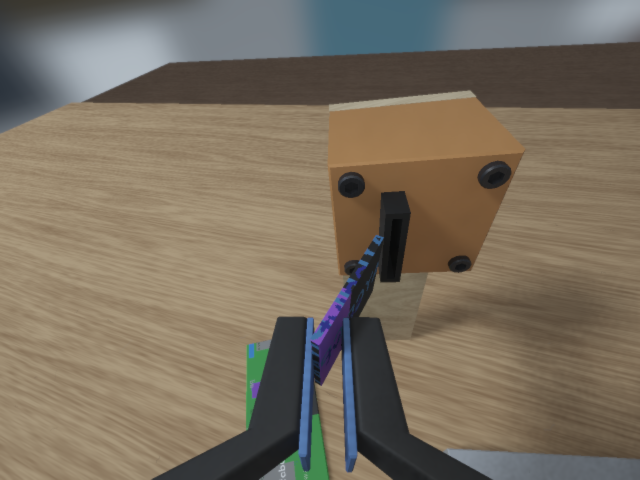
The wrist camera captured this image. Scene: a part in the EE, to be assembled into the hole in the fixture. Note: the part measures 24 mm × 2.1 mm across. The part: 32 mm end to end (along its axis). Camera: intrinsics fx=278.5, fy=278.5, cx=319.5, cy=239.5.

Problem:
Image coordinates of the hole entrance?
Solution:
(393, 252)

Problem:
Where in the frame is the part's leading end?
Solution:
(374, 265)

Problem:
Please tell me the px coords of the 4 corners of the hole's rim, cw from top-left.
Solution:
(392, 219), (402, 218), (394, 278), (386, 279)

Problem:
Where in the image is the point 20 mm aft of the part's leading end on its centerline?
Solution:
(342, 321)

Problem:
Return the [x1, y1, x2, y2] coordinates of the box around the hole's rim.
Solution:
[386, 218, 402, 279]

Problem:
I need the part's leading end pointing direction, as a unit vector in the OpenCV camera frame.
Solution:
[0.51, -0.63, 0.59]

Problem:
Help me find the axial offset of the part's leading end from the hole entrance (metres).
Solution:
0.0006

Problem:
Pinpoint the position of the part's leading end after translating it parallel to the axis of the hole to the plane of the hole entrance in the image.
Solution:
(374, 264)

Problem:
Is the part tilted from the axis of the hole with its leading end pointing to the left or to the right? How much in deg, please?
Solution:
27.5° right

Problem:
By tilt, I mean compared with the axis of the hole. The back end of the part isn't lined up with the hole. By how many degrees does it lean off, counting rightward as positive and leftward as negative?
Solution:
-27.5°

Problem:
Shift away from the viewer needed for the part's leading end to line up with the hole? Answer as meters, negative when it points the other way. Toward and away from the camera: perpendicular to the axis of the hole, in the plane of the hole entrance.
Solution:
-0.0038

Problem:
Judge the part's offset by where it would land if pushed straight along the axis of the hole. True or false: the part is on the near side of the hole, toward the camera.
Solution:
False

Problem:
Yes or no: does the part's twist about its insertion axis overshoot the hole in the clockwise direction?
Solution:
Yes

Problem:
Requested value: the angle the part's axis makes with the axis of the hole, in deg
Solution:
28.3
